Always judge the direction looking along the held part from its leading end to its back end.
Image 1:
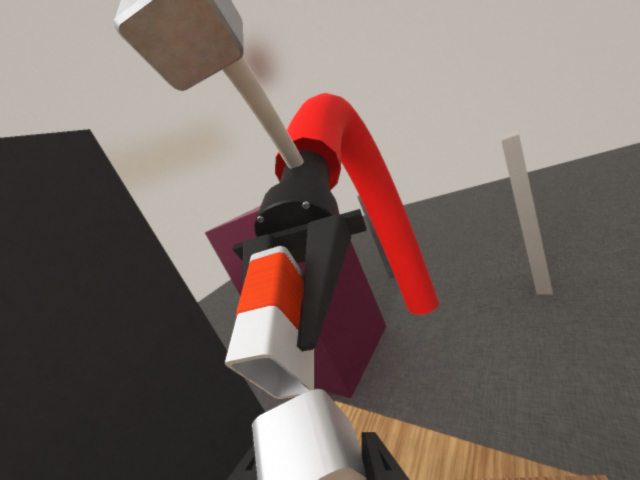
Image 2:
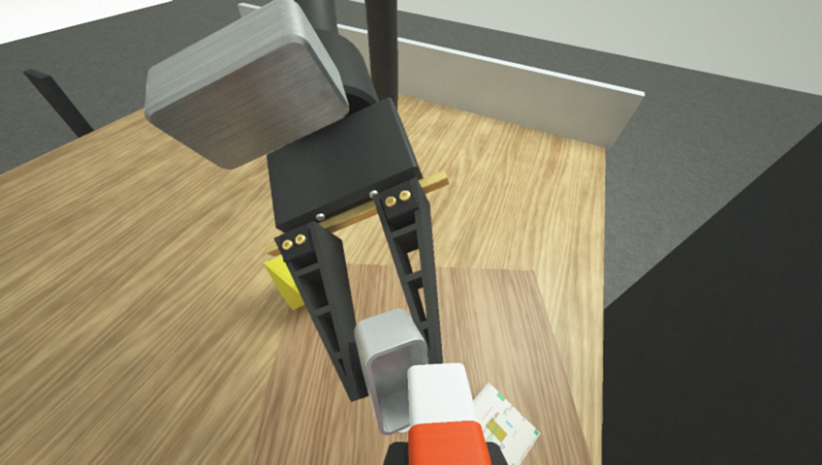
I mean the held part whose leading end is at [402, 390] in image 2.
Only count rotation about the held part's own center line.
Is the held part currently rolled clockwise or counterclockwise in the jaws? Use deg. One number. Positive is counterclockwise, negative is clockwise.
-19
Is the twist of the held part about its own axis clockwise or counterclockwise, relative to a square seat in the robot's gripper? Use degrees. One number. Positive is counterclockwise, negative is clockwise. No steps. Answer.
-19
